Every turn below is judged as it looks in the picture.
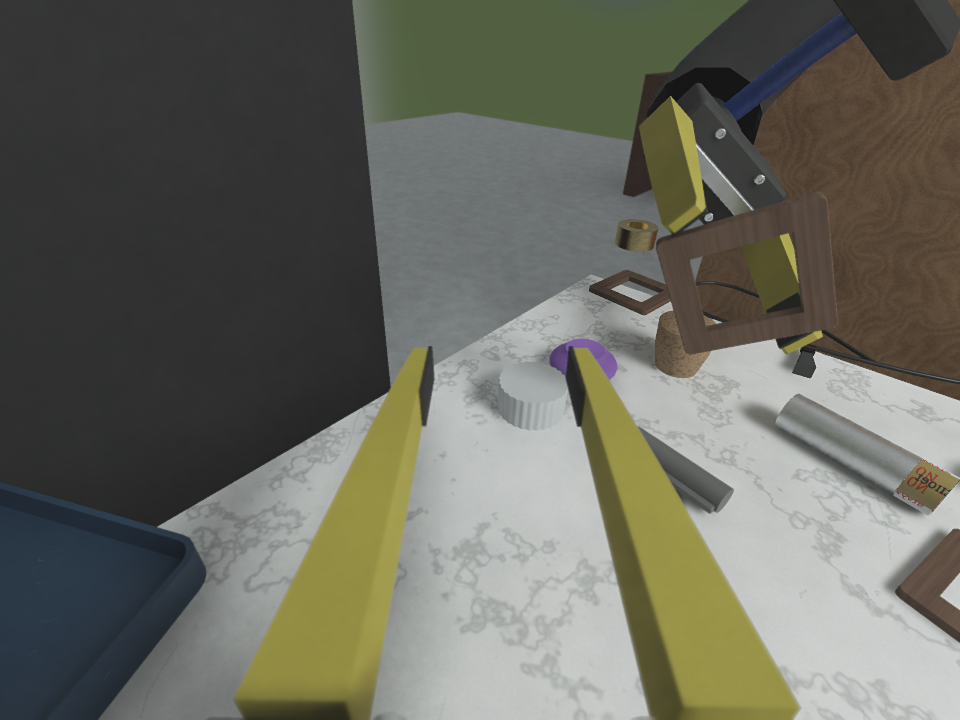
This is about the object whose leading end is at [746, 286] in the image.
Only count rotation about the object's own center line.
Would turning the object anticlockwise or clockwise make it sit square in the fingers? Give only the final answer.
Anticlockwise
